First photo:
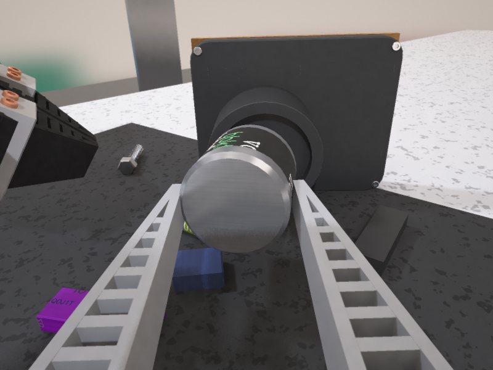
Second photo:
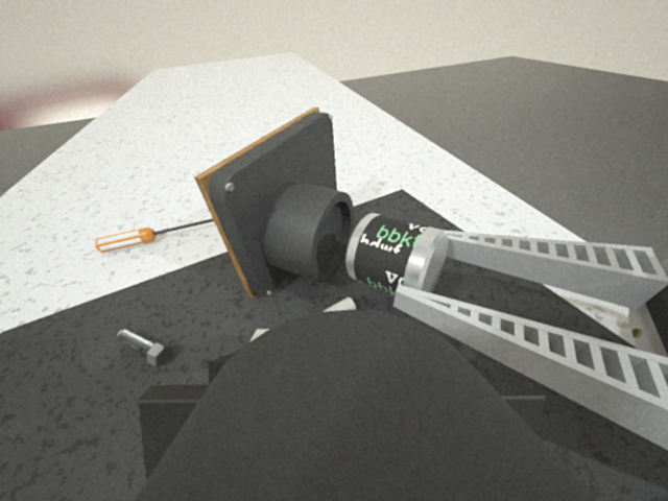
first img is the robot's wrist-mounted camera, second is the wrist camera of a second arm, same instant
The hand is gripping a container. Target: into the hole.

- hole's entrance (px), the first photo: (264, 159)
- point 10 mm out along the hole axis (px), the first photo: (265, 166)
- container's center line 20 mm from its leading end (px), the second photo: (391, 255)
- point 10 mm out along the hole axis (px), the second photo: (348, 241)
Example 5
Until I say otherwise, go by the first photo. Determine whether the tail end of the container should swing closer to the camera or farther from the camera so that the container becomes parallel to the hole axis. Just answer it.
farther
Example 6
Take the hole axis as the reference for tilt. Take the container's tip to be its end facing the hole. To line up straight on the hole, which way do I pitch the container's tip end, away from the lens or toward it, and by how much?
Toward the lens, 5°
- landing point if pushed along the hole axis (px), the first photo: (253, 149)
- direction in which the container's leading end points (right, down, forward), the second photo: [-0.80, -0.29, 0.52]
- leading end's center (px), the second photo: (363, 246)
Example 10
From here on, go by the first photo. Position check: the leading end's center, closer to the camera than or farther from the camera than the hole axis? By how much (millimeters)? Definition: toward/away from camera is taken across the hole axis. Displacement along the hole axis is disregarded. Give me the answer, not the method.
6.1 mm closer
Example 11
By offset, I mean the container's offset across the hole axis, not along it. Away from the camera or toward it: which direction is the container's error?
Toward the camera.
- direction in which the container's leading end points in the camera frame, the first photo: [0.18, -0.37, 0.91]
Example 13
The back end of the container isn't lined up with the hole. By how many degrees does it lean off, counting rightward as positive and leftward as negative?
-8°
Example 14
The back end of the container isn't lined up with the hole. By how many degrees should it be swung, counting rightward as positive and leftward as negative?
+8°
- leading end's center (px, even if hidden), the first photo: (252, 167)
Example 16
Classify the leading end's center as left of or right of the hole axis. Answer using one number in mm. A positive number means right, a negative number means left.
-6.5
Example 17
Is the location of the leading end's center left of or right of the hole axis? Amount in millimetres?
6.5 mm left
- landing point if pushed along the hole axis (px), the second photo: (330, 237)
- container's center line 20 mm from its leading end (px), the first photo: (244, 182)
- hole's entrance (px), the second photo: (335, 238)
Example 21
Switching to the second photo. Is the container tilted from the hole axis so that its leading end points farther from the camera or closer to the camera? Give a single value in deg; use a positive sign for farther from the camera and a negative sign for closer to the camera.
+9
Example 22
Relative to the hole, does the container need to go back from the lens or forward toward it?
Back from the lens, 8.9 mm.
